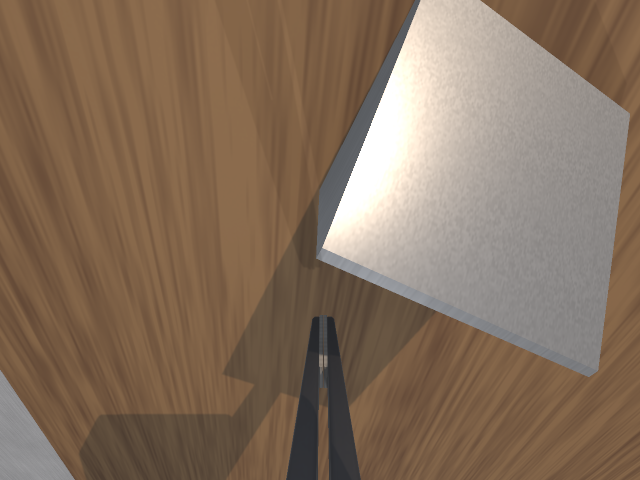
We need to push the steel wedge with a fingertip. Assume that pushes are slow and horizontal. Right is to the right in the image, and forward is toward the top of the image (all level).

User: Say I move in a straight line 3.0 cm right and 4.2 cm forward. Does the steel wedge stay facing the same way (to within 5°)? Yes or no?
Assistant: Yes

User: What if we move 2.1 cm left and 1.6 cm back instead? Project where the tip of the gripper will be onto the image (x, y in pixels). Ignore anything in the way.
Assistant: (265, 358)

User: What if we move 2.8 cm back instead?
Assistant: (322, 379)

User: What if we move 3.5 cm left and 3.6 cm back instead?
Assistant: (234, 391)
